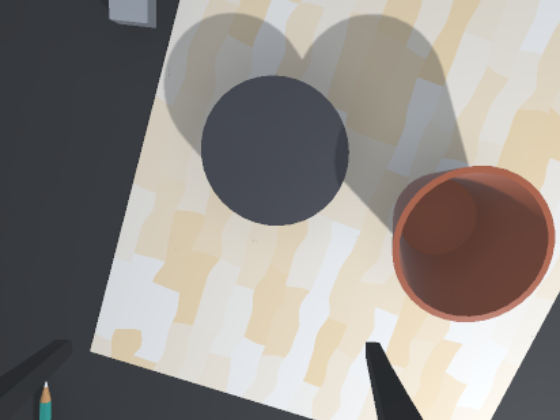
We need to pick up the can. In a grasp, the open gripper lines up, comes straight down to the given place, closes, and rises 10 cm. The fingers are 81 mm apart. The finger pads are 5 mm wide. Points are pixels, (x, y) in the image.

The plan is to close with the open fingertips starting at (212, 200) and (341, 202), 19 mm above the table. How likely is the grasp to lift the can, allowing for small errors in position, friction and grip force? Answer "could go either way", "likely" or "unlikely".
could go either way
